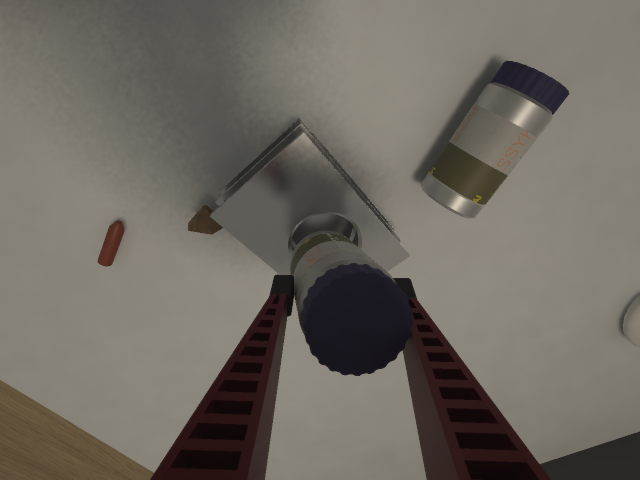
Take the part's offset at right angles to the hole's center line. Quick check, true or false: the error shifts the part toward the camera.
False

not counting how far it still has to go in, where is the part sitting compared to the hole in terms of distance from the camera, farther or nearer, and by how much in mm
farther, 2 mm

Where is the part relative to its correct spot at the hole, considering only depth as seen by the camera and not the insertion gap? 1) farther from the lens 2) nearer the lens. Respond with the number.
1

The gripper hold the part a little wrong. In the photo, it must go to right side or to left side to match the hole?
Right side

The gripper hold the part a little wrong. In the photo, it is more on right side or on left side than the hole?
Left side

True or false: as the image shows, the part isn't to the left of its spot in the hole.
False

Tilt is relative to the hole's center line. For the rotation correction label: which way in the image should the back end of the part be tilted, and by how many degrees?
Left, 6°

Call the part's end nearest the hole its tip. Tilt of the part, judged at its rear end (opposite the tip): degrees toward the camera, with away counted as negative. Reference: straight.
20°

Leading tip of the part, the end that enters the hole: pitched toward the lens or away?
Away

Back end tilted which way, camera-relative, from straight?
Toward the camera.
